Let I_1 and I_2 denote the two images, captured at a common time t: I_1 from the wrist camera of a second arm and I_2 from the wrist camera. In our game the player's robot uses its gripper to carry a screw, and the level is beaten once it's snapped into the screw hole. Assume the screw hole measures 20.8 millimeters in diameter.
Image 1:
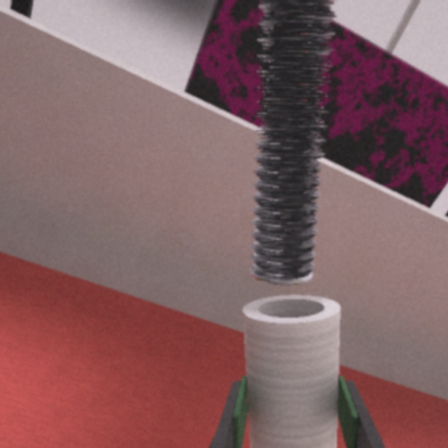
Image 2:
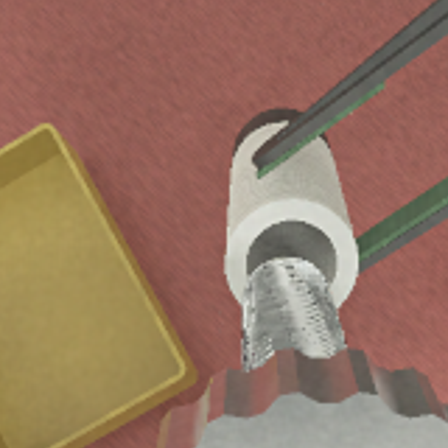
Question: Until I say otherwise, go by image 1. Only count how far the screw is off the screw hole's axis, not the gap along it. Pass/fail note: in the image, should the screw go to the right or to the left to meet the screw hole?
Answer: To the right
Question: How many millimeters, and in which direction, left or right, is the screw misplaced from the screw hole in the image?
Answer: 2.8 mm, left
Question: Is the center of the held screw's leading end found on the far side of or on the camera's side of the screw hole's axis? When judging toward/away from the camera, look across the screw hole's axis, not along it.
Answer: far side
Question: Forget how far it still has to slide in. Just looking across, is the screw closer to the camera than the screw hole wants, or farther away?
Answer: farther away
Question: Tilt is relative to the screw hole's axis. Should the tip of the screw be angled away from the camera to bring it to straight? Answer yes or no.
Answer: no
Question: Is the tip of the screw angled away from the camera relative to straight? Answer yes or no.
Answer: yes
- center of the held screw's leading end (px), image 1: (281, 276)
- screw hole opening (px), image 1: (291, 307)
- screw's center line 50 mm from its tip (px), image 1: (292, 91)
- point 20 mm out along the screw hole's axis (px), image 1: (290, 242)
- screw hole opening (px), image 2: (291, 264)
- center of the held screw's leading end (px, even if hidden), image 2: (286, 298)
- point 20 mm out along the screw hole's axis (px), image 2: (294, 297)
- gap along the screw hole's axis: 9.2 mm
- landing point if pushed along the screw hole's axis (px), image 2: (285, 283)
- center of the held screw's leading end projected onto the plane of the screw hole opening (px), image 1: (282, 304)
